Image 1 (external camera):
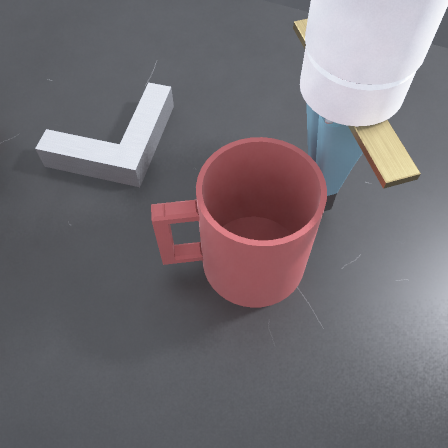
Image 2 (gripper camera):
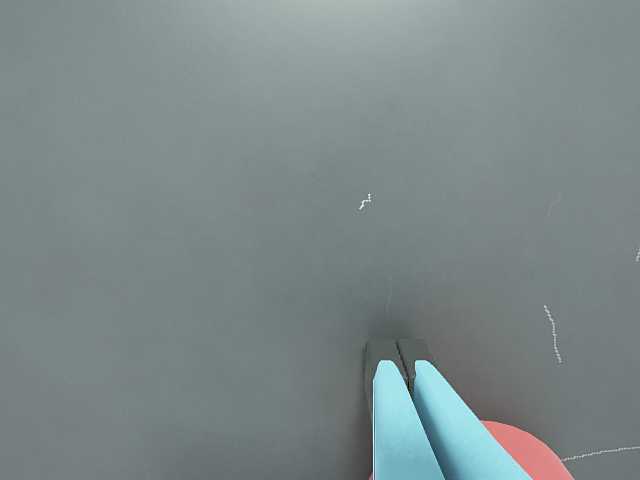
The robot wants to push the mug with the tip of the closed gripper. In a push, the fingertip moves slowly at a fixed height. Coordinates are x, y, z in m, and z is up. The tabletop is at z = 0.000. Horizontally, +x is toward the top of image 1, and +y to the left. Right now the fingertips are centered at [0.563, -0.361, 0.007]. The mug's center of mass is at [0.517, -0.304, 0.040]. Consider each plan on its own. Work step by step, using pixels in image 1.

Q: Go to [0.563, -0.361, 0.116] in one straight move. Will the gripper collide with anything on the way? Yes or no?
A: Path of the gripper's tip: [317, 202] to [347, 101]
Height above the table: 0.007 m to 0.116 m
Nothing is in the way.
Answer: No

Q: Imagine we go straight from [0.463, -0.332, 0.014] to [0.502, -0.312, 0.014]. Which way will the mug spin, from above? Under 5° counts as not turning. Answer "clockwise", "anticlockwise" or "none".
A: Center of mass: [247, 233]
Path: [289, 324] to [257, 271]
The line of the push goes through the center of mass.
That leaves almost no lever to turn it.
Answer: none

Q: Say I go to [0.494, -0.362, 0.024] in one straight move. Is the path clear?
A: Path of the gripper's tip: [317, 202] to [333, 275]
Height above the table: 0.007 m to 0.024 m
After 0.031 m, a finger hits the mug at [316, 164].
Answer: No.

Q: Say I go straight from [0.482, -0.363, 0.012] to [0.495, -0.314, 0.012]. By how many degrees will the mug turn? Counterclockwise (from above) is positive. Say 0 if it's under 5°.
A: Center of mass: [247, 233]
Path: [332, 298] to [260, 281]
Looking along the push, its line passes 0.019 m left of the center of mass.
Pushing on the left turns it clockwise.
Answer: -25

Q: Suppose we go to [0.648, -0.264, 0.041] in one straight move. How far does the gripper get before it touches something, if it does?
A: Path of the gripper's tip: [317, 202] to [193, 90]
Height above the table: 0.007 m to 0.041 m
Nothing is in the way.
Answer: All the way
